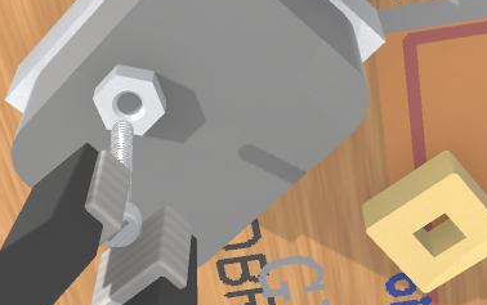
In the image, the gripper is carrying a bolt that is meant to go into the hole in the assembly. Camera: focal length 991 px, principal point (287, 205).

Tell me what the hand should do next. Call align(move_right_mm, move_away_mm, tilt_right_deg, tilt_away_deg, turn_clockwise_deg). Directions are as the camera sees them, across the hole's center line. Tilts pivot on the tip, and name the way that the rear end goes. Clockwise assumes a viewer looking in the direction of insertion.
align(0.4, -0.1, -4, -3, 0)
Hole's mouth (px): (129, 106)
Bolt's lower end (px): (122, 128)
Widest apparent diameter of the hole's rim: 26 px
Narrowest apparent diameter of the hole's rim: 22 px
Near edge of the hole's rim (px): (131, 94)
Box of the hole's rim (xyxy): [116, 94, 142, 117]
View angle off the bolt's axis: 34°
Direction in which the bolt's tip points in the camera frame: [-0.10, -0.62, 0.78]
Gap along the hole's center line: 8.4 mm
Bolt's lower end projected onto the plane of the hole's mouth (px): (127, 105)
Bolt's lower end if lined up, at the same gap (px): (124, 128)
